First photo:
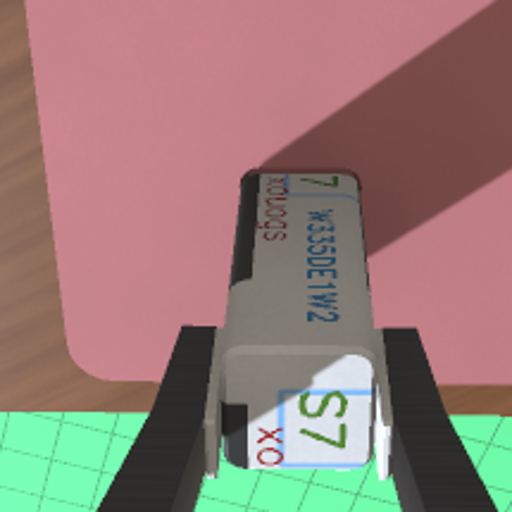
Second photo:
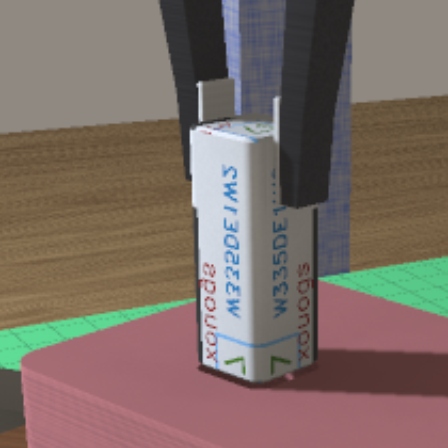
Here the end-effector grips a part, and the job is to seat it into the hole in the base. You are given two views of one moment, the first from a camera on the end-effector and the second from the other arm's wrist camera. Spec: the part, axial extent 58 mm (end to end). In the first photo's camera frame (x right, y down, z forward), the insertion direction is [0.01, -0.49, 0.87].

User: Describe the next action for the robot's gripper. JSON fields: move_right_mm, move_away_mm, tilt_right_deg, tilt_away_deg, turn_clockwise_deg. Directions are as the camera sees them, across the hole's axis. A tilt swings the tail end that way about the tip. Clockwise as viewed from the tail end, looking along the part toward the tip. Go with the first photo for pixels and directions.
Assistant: {"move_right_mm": 0.1, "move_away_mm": -0.1, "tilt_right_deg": 0, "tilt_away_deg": 0, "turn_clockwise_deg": 0}

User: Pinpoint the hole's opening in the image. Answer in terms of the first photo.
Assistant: (300, 221)

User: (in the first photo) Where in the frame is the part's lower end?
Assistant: (299, 225)

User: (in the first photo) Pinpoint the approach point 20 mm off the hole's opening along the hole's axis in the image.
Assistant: (299, 274)

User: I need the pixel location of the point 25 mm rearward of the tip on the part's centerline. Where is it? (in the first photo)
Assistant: (299, 293)

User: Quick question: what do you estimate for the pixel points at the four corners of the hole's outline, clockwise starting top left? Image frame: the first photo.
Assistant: (239, 167), (362, 168), (358, 273), (241, 272)

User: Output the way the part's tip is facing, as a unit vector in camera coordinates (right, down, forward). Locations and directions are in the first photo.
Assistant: [0.01, -0.49, 0.87]

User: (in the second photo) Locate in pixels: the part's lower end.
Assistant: (258, 362)

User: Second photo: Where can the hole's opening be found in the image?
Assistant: (258, 366)

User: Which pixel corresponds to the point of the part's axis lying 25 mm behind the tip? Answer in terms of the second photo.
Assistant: (256, 264)

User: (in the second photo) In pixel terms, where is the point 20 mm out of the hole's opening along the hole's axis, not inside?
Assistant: (257, 288)

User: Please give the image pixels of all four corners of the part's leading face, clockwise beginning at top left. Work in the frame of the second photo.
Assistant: (197, 362), (258, 341), (318, 361), (258, 385)

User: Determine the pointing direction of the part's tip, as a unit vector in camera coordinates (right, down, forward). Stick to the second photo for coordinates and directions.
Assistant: [-0.04, 0.92, 0.39]

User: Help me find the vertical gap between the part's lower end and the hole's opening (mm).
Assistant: 1

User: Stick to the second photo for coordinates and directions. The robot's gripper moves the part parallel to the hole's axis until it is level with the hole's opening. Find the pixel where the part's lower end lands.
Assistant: (258, 366)

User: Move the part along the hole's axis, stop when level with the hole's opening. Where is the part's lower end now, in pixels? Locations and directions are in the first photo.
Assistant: (299, 222)

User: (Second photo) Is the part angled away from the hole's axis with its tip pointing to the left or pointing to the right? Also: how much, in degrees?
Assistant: 0.1° left
